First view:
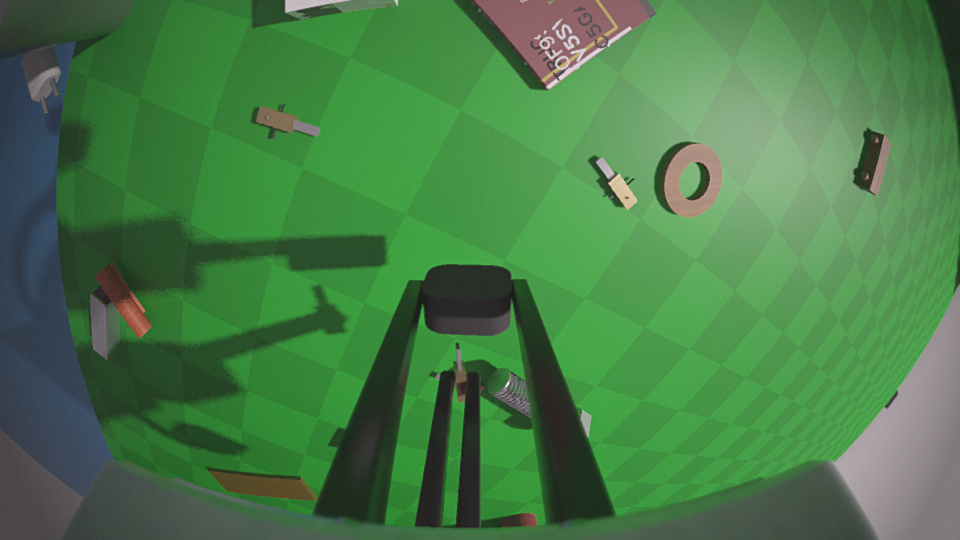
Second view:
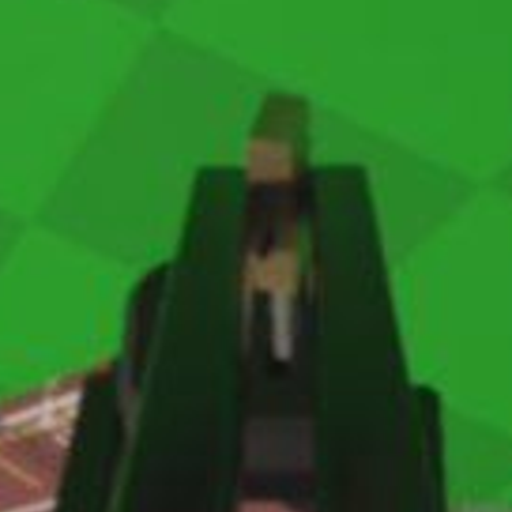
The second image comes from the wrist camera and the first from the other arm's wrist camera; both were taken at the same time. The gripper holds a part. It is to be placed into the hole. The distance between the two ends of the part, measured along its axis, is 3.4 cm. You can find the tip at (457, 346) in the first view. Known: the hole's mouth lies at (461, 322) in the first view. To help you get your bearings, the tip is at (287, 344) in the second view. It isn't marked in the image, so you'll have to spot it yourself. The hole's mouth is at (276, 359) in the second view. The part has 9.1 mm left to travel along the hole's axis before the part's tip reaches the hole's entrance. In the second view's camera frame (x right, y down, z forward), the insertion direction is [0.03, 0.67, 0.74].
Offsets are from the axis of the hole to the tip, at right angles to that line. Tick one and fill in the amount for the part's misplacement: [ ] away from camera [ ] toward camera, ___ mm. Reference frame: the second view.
Toward camera, 4.1 mm
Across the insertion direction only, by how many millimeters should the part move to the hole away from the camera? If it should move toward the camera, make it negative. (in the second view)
+4.1 mm
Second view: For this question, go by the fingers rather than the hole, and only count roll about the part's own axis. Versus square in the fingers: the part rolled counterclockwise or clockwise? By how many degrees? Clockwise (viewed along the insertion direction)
Unclear from this view: somewhere between 27° clockwise and 3° counterclockwise. I'd look again from closer, or from another side.
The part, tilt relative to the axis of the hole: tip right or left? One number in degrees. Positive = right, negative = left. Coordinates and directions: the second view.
0
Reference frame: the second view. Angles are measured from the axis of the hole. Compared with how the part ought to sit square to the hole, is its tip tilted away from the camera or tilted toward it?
Toward it
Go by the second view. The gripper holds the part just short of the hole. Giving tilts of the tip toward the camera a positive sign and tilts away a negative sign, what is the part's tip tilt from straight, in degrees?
+7°
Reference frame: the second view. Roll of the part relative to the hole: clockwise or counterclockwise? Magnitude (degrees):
Can't tell exactly from this view: somewhere between 25° clockwise and 5° counterclockwise. A closer look or another angle would help.
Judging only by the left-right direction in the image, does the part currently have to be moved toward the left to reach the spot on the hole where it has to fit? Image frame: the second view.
Yes
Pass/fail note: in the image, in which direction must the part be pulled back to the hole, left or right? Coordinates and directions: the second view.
Left
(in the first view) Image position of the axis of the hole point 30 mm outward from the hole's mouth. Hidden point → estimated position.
(463, 375)
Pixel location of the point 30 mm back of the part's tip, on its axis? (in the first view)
(461, 390)
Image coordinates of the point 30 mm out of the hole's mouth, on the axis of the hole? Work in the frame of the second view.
(269, 203)
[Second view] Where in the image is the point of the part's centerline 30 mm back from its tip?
(279, 149)
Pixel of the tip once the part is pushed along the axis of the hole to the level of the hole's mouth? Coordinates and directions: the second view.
(289, 386)
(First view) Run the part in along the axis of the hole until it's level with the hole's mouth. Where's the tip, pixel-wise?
(457, 328)
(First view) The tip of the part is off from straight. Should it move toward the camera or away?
away
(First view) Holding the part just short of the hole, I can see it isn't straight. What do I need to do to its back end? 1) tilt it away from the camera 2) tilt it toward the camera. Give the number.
2
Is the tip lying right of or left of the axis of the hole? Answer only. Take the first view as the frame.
left
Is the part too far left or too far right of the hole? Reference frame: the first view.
left
